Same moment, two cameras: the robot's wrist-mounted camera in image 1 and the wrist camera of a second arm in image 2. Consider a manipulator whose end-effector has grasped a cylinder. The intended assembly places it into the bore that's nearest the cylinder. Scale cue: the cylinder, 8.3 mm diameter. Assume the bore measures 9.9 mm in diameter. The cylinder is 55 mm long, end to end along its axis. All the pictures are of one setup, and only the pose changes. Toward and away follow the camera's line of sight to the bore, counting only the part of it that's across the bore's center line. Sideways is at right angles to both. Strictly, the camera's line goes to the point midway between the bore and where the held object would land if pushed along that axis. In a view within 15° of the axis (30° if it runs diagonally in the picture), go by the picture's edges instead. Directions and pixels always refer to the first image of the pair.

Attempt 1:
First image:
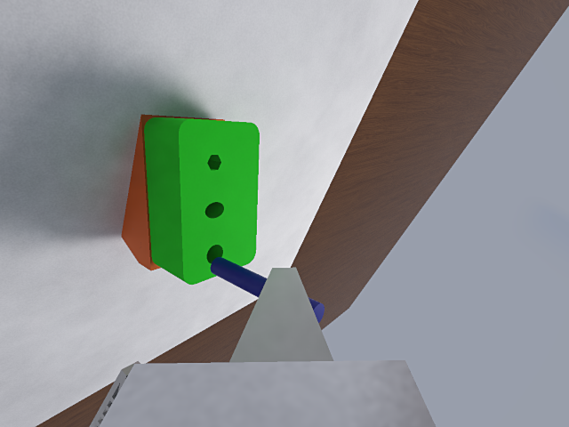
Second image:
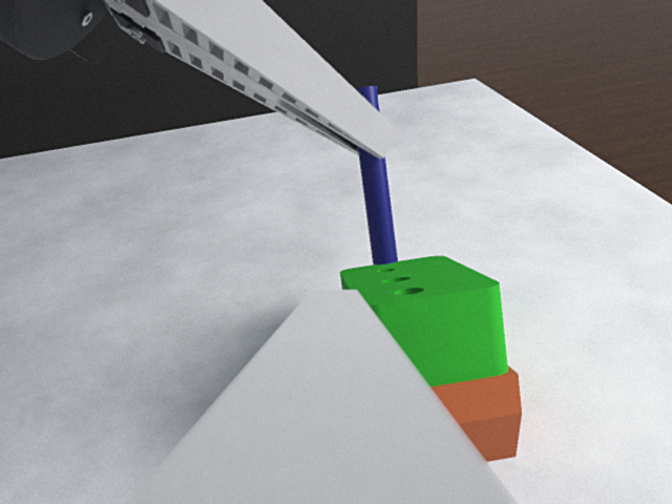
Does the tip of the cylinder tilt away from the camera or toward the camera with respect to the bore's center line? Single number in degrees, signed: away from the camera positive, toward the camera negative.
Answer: 0
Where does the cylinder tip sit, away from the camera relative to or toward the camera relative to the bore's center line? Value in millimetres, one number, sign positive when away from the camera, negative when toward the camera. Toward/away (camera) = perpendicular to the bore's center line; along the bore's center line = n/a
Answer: -5
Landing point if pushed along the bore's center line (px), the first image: (203, 258)
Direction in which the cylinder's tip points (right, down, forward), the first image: [-0.75, -0.21, 0.62]

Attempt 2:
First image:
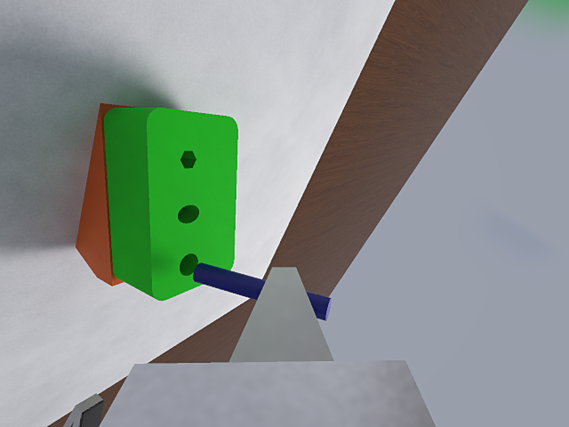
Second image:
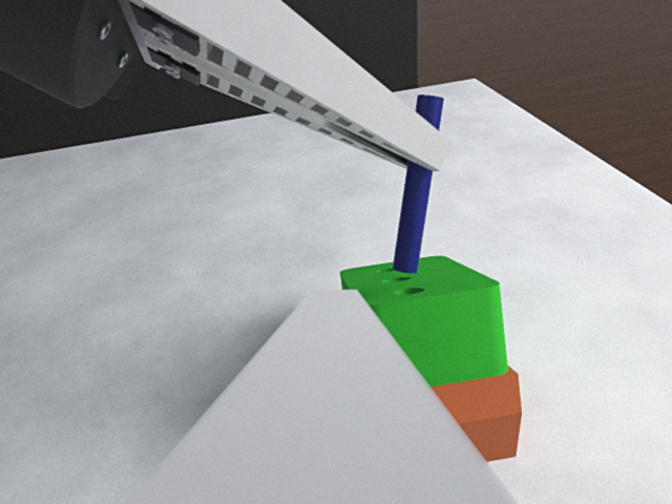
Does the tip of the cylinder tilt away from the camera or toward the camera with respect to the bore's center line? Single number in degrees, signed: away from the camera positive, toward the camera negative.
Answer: -14
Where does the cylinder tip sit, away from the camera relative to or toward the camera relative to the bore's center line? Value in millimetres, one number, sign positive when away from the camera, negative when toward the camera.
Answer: 0
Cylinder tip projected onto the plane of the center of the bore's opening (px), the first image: (187, 267)
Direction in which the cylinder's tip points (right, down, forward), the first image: [-0.93, -0.19, 0.31]

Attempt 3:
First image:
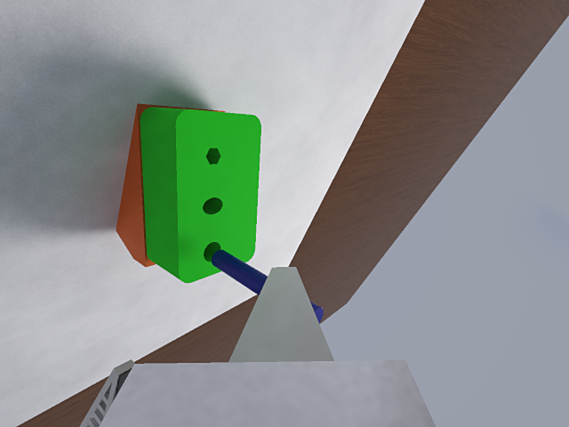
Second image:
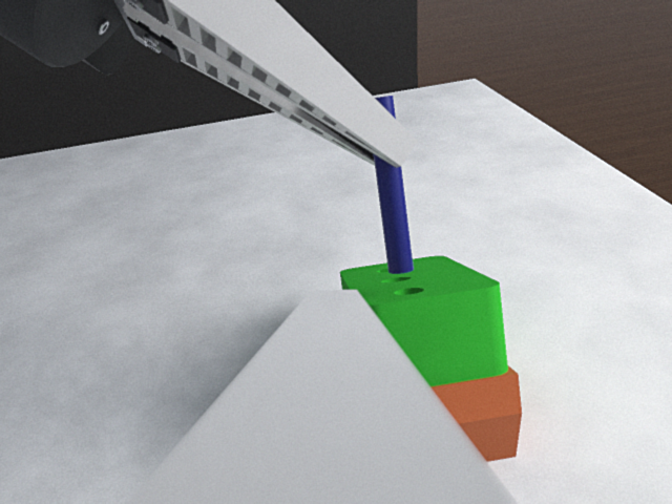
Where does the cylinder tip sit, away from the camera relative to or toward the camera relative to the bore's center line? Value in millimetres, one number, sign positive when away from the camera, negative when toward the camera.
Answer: -1
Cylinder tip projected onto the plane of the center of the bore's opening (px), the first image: (209, 253)
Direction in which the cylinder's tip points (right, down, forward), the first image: [-0.74, -0.30, 0.61]

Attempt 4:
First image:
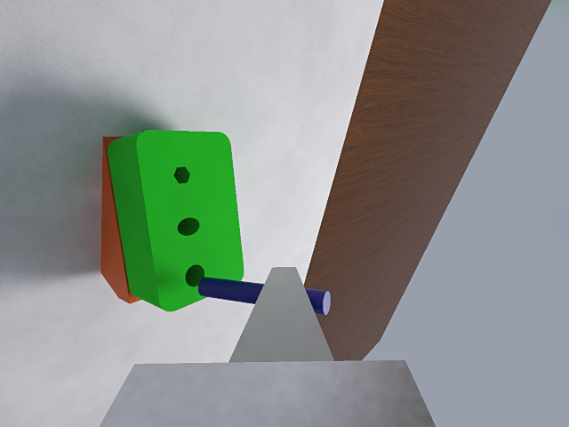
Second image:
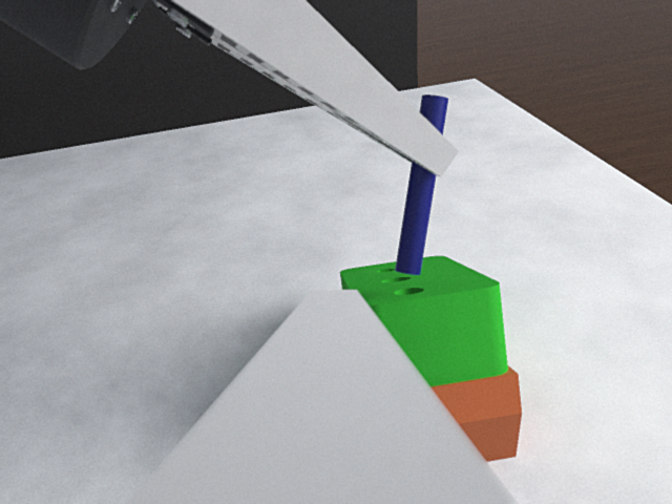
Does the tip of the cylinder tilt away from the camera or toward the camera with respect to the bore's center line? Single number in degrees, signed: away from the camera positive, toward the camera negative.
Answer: -14
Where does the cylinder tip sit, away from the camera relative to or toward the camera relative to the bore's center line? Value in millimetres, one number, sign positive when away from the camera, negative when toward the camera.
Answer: 2
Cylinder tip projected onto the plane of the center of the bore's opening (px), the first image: (195, 283)
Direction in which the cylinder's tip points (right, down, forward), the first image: [-0.90, 0.00, 0.44]

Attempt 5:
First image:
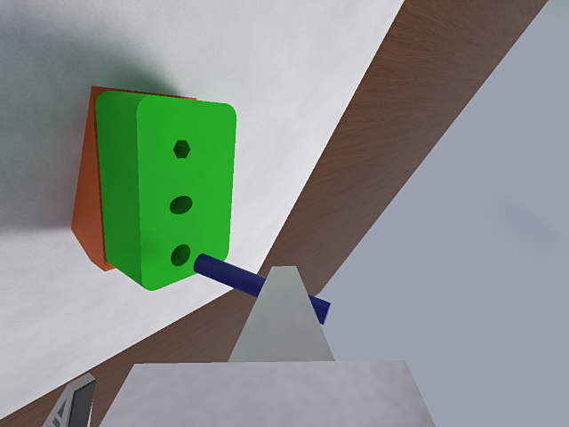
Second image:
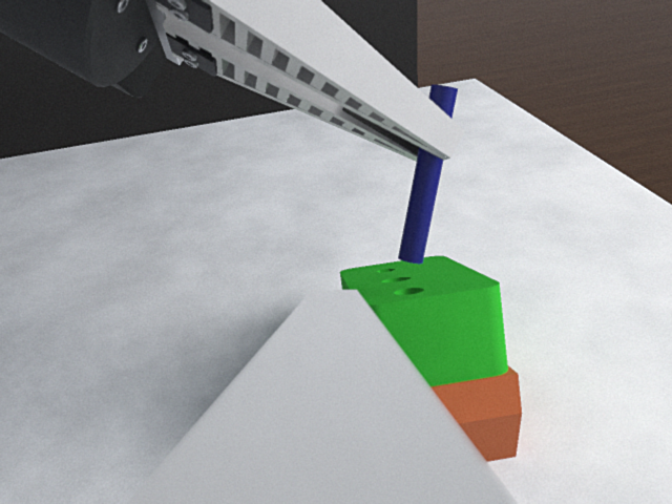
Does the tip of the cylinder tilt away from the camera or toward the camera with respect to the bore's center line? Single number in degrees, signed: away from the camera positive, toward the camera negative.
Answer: -17
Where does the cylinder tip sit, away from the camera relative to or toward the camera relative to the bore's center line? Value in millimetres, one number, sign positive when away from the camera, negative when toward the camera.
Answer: 1
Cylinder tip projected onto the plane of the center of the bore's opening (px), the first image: (184, 254)
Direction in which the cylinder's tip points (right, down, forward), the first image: [-0.92, -0.30, 0.27]
